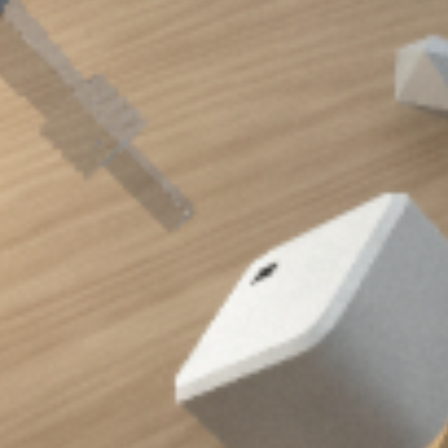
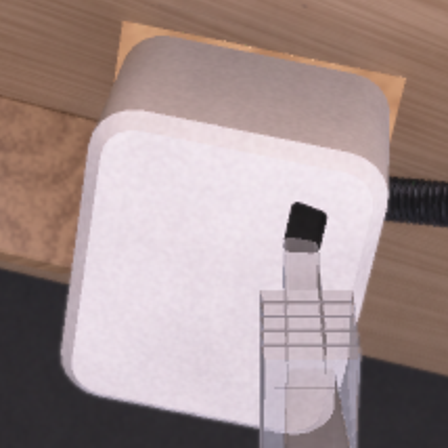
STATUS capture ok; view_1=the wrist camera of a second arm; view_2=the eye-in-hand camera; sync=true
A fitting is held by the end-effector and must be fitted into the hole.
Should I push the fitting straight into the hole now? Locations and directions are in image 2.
No. Swing the fitting's tail end 5° left, pivoting on its tip. Turn it 10° clockwise, as seen from its tail end. Shift the fitting 4.5 mm away from the camera. Then guide it straight in.

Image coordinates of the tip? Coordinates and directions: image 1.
(183, 220)

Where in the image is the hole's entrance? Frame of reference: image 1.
(265, 272)

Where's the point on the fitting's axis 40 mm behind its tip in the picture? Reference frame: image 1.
(12, 45)

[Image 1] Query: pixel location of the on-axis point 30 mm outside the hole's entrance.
(134, 145)

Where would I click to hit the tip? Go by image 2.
(300, 261)

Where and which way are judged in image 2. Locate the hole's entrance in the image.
(305, 229)

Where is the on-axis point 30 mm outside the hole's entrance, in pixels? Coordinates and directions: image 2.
(287, 376)

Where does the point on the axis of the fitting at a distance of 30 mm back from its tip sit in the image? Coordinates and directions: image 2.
(311, 426)

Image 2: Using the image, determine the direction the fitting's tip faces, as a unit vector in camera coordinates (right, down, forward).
[0.00, -0.49, 0.87]

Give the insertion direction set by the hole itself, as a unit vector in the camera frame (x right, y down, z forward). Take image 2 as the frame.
[0.09, -0.50, 0.86]

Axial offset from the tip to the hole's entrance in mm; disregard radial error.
15.1 mm

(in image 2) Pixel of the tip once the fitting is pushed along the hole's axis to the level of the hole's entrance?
(308, 195)

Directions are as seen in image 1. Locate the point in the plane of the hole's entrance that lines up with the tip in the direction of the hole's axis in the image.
(247, 282)

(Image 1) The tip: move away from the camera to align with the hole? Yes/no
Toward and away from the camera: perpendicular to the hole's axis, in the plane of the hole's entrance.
No
